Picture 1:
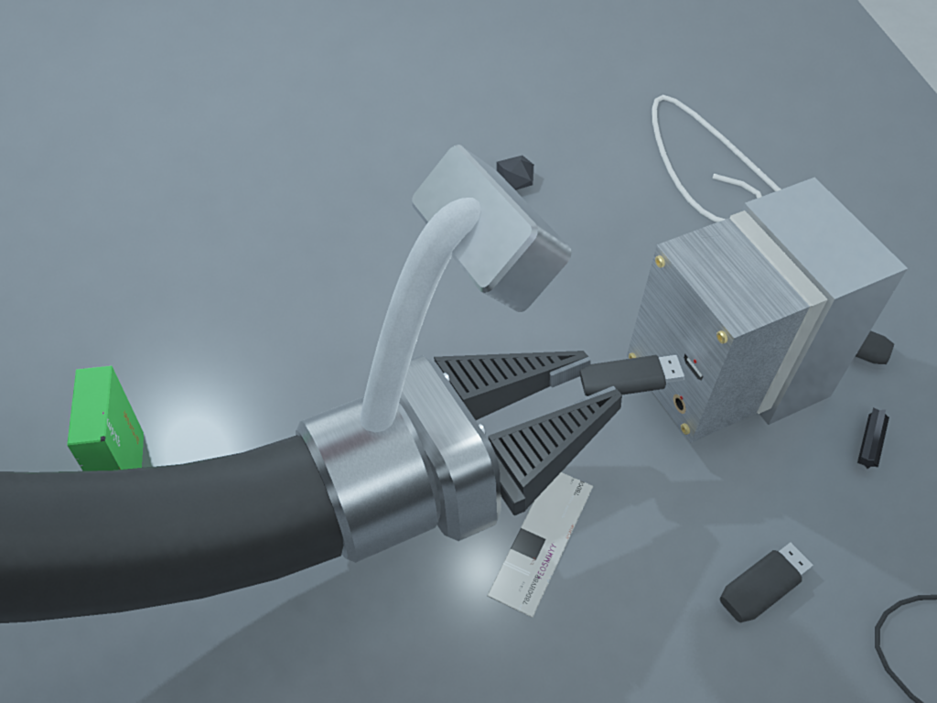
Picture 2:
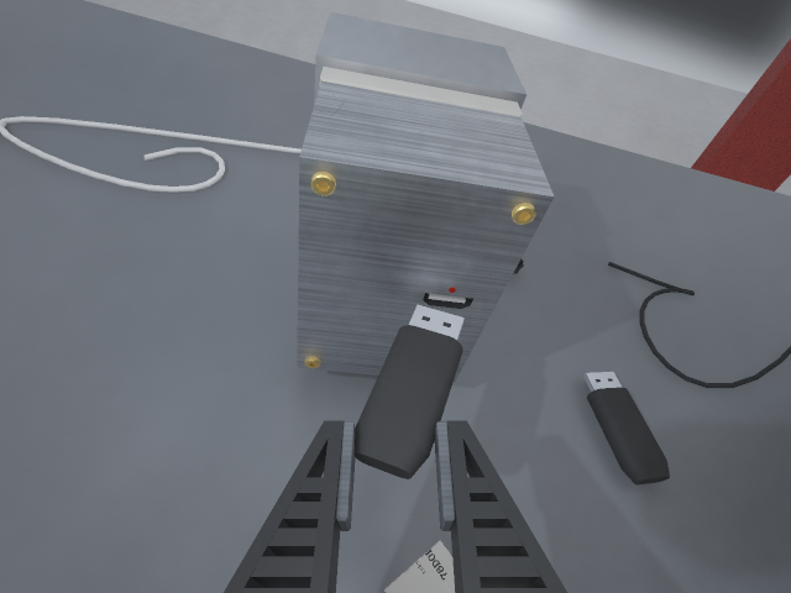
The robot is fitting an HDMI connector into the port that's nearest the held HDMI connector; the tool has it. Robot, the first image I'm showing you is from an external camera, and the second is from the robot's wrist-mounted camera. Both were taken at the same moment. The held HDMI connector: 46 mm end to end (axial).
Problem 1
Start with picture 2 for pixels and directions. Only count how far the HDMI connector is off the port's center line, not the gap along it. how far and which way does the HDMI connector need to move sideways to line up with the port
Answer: 2.5 mm right
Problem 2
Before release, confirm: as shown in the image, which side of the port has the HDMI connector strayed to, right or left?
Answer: Left
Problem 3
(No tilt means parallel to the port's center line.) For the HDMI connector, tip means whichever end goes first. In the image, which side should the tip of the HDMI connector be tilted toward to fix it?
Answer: Left
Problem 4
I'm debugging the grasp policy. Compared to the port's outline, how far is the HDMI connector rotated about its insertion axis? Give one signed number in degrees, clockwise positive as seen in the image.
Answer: -10°
